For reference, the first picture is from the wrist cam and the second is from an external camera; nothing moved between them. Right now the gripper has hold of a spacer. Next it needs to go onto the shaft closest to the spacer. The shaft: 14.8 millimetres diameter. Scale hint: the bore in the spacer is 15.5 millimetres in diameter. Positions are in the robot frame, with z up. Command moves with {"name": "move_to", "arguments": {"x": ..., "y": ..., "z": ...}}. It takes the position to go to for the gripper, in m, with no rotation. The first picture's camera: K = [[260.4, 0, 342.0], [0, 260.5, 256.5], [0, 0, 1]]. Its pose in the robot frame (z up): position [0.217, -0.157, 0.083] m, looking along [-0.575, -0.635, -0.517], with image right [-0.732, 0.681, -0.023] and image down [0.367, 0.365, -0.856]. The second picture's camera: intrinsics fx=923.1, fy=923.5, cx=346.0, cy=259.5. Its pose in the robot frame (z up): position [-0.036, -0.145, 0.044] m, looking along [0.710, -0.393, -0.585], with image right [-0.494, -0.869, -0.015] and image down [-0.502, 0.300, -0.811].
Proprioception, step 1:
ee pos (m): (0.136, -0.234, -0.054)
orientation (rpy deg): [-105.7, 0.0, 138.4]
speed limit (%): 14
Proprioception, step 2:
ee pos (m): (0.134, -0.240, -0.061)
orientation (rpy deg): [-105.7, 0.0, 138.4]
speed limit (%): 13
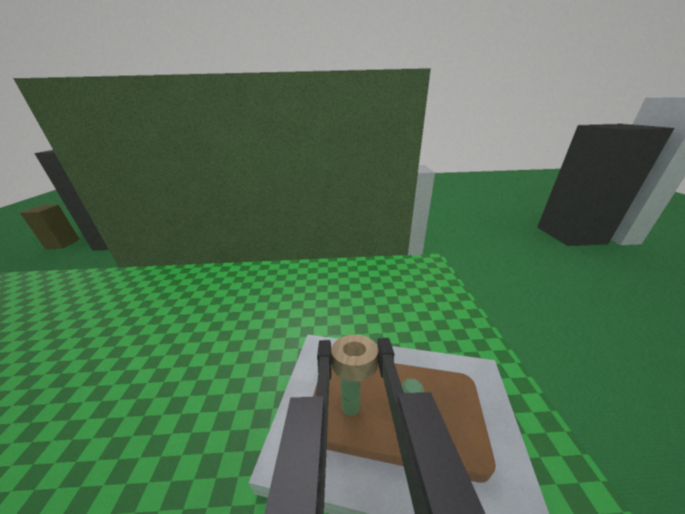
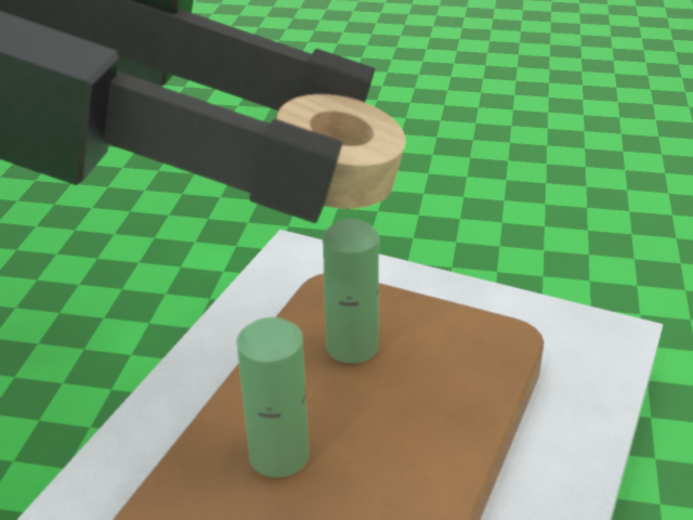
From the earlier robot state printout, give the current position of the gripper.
(0.134, -0.240, -0.061)

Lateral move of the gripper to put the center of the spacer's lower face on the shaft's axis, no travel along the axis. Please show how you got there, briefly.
Now at (0.134, -0.240, -0.061)
Move by (0.000, -0.005, 0.000)
x: 0.134 + 0.000 = 0.134
y: -0.240 - 0.005 = -0.245
z: -0.061 + 0.000 = -0.061
Answer: {"name": "move_to", "arguments": {"x": 0.134, "y": -0.245, "z": -0.061}}

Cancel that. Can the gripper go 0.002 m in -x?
{"name": "move_to", "arguments": {"x": 0.132, "y": -0.240, "z": -0.061}}
